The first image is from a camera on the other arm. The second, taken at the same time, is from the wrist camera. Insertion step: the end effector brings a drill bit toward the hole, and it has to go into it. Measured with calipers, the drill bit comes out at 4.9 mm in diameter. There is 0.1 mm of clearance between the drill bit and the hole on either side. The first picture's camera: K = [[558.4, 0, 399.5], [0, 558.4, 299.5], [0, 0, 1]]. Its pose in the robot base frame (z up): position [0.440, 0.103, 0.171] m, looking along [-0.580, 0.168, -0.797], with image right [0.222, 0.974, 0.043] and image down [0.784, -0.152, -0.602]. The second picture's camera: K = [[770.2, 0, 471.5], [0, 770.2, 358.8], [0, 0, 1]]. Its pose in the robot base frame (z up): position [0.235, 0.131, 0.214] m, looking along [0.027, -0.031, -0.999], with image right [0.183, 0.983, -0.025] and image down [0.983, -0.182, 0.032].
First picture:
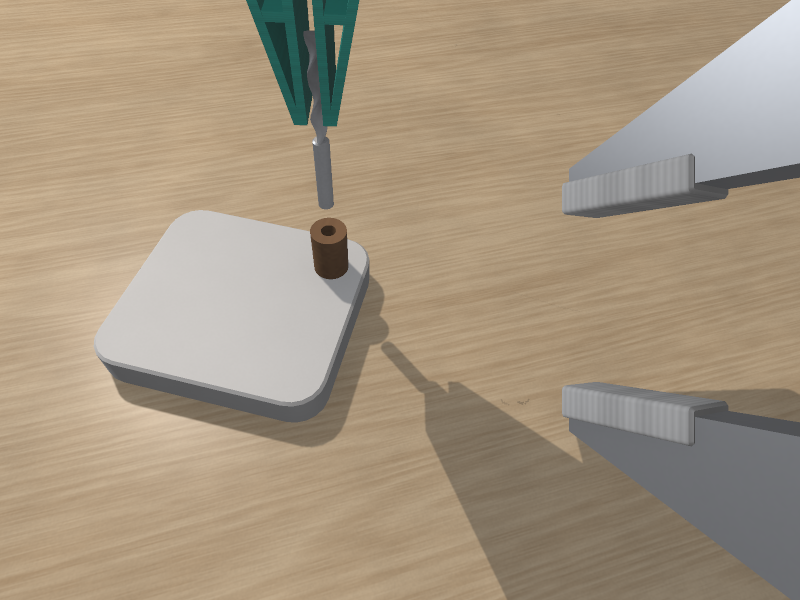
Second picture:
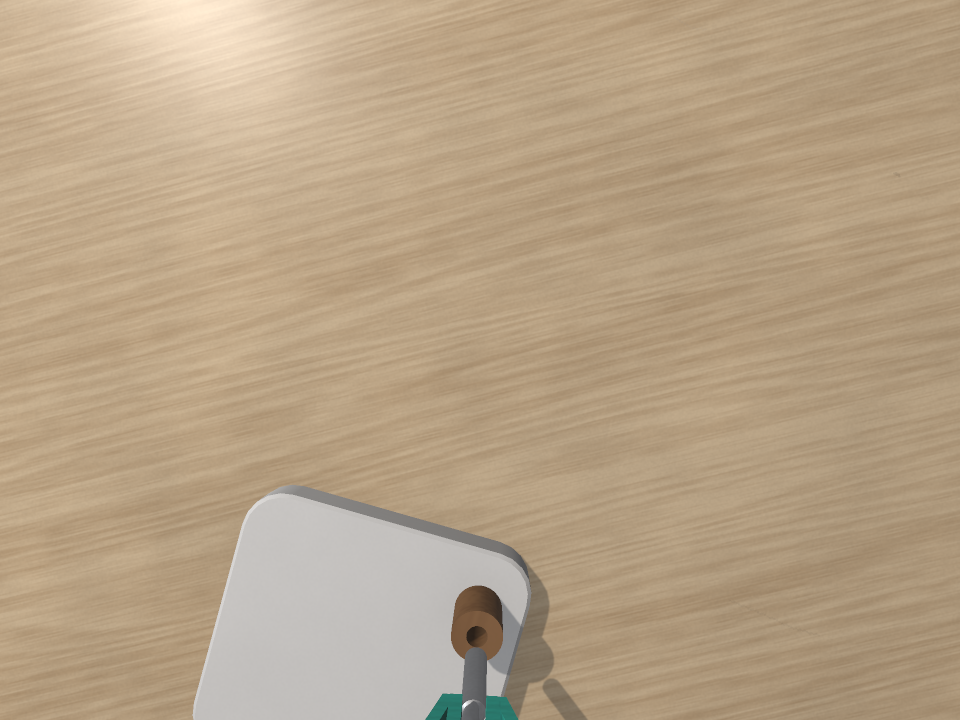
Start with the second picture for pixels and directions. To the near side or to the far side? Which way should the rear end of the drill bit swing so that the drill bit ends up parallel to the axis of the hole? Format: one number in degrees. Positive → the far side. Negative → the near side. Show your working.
Leading end at [475, 657]
20 mm back along its center line: [473, 699]
If it were straight, that would be at [473, 699]
The difference has a component of 0.0 px to the near side
At about 4.98 px/mm, that's 0.0 / 4.98 = 0.0 mm
Its rear end leans asin(0.0 / 20) = 0° that way
=> 0
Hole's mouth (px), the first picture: [328, 230]
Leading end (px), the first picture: [326, 205]
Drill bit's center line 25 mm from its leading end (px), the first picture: [320, 141]
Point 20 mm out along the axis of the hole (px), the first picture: [324, 185]
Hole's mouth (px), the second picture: [476, 636]
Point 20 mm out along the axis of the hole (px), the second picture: [475, 673]
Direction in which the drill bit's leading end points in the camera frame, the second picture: [0.03, -0.03, 1.00]
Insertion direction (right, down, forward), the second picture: [0.03, -0.03, 1.00]
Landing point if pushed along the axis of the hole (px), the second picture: [476, 636]
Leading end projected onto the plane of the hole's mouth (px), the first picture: [328, 230]
